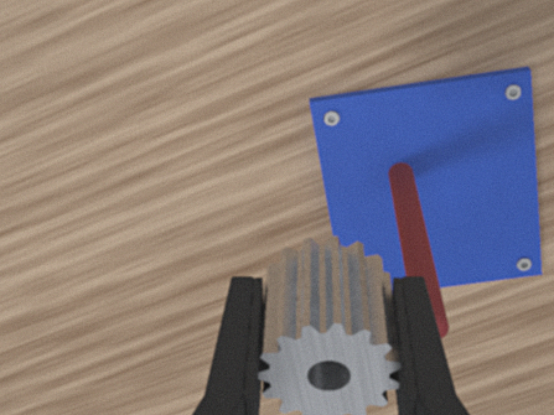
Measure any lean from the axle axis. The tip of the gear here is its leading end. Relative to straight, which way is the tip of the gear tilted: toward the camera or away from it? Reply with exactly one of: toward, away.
toward
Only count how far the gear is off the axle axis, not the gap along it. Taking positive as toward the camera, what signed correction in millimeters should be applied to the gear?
-20.9 mm
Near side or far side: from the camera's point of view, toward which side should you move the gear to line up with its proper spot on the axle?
Far side
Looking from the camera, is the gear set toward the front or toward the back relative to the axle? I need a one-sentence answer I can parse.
It is set toward the front.
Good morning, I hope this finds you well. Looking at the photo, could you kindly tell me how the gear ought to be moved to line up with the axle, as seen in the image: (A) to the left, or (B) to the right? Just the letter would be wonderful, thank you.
B
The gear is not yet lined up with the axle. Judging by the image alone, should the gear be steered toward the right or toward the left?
Toward the right
